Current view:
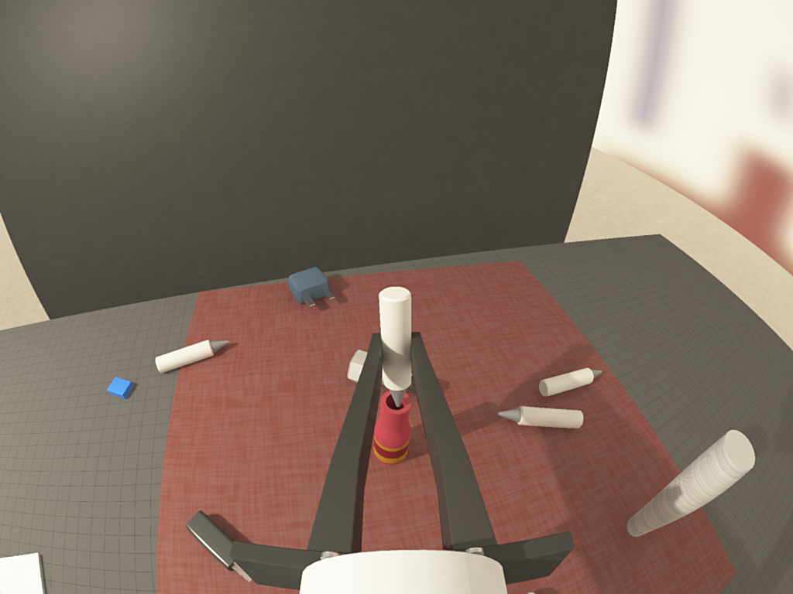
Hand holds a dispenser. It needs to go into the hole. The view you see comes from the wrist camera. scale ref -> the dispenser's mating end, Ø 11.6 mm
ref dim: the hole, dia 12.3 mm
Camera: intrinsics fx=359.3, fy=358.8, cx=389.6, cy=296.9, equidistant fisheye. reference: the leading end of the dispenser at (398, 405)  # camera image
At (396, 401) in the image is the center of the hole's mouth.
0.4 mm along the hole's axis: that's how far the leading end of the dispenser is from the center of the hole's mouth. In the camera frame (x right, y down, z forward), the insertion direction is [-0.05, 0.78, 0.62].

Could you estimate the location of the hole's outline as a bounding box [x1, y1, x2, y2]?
[385, 393, 406, 410]
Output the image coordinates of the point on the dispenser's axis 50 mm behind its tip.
(396, 333)
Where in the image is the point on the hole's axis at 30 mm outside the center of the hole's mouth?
(399, 369)
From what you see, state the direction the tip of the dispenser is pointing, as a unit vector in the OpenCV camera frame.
[0.03, 0.89, 0.45]
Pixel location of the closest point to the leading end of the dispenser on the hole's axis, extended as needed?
(396, 401)
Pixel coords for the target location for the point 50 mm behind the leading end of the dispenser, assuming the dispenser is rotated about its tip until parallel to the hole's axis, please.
(405, 346)
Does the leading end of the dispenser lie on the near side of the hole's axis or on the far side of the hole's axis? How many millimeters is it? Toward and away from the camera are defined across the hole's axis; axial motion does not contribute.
Near side, 3 mm
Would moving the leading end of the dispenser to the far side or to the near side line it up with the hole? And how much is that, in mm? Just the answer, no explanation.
Far side, 3 mm
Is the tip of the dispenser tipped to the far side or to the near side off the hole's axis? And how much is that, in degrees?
Near side, 11.1 degrees
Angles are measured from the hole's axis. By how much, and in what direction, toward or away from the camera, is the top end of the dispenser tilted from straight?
11.1° away from the camera
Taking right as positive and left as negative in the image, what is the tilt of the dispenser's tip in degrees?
6.0°
